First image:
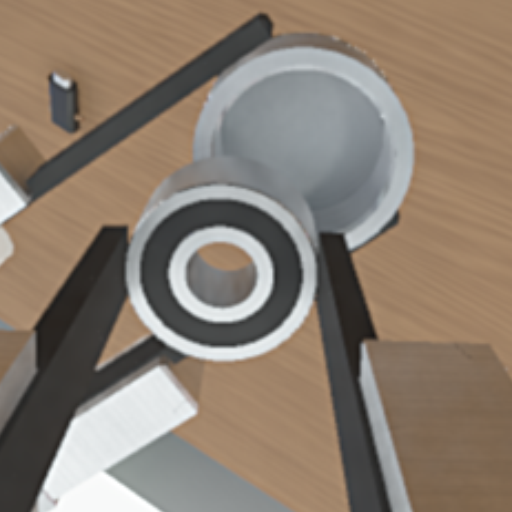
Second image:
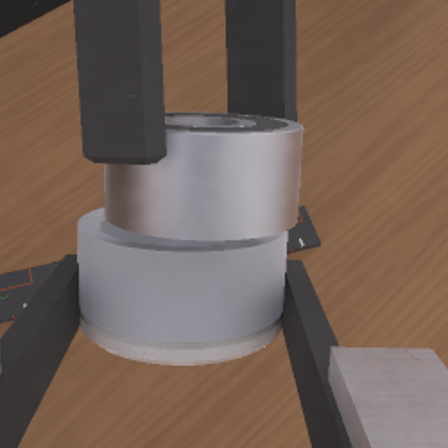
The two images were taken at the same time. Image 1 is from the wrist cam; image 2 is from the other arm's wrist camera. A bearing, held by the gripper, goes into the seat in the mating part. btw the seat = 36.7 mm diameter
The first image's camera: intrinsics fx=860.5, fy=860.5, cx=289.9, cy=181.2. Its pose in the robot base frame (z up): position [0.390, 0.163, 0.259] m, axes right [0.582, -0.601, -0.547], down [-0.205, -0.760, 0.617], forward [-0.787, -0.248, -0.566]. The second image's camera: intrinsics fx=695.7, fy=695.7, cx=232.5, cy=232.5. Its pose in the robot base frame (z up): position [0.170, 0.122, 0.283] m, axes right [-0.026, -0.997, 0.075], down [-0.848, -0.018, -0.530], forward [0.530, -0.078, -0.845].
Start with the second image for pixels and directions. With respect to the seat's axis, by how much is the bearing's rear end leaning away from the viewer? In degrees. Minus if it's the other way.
0

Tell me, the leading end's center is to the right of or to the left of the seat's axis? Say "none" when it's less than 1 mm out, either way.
Right

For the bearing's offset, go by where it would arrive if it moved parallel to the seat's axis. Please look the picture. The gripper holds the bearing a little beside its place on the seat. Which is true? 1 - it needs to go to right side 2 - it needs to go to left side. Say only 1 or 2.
2

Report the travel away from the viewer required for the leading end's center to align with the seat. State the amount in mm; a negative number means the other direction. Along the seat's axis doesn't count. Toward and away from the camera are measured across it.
21.5

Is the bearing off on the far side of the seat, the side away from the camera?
No
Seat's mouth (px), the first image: (303,158)
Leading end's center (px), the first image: (228,239)
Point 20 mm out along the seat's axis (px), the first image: (304,189)
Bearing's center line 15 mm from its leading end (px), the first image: (222,270)
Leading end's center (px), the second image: (201,214)
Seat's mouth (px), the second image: (184,222)
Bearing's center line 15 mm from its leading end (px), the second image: (204,134)
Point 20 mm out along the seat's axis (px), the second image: (185,130)
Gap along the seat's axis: 6.9 mm
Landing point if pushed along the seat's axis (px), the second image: (200,250)
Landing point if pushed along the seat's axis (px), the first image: (230,227)
